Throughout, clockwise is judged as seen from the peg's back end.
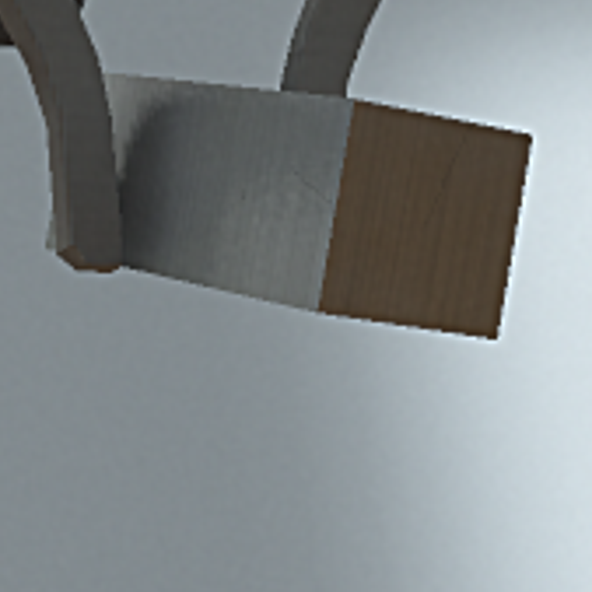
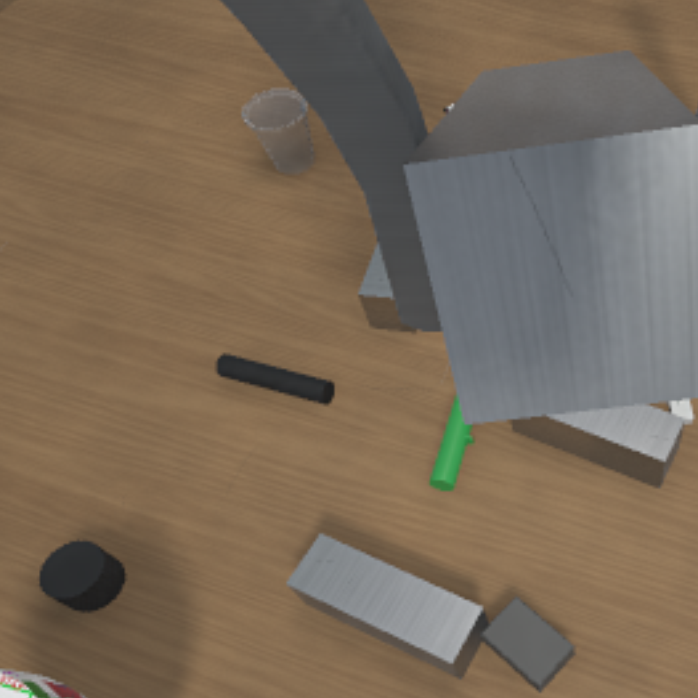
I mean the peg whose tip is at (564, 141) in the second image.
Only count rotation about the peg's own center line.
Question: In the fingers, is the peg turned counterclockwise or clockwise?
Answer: Counterclockwise
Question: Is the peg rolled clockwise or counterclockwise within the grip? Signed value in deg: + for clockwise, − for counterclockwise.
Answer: -6
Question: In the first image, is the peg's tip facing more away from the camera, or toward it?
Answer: Toward
